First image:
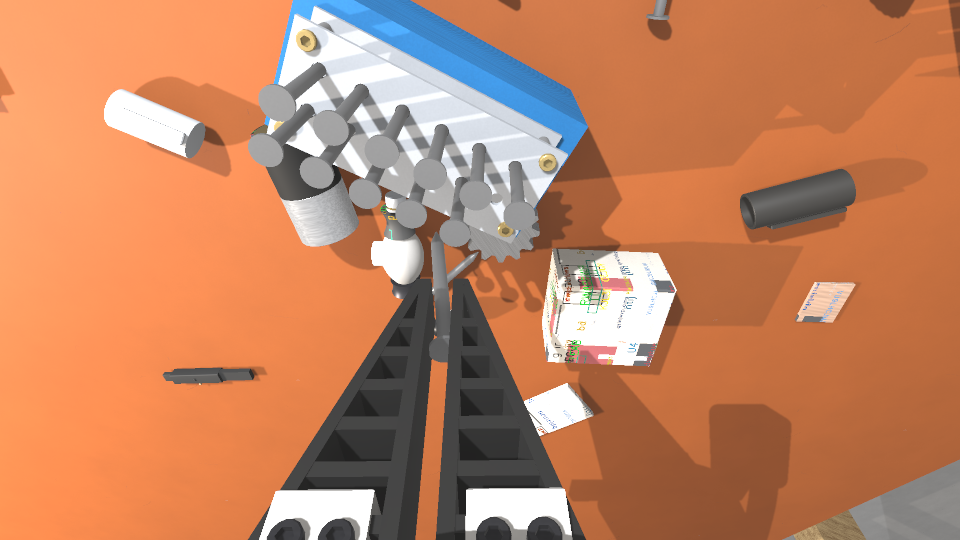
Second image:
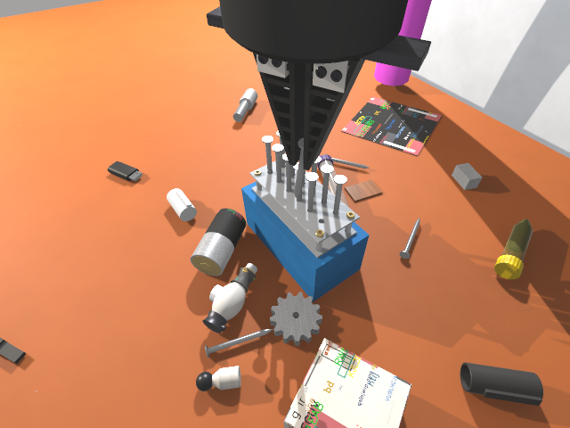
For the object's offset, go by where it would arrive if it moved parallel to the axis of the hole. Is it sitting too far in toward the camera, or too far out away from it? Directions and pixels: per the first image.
Too far out away from it
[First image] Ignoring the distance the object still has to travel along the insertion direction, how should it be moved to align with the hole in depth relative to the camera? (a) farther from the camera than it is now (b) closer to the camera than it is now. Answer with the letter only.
b
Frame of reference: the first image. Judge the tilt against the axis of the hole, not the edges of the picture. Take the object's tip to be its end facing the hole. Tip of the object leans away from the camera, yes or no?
No
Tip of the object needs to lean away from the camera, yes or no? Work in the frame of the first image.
Yes
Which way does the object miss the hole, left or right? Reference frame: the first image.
left
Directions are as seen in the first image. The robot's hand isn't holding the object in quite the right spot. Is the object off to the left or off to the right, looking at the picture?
It's off to the left.
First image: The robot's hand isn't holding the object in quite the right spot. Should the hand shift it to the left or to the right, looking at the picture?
It should shift it to the right.
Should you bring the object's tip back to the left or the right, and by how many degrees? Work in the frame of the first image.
The right, 9°
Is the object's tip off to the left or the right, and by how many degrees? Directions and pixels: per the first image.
The left, 9°
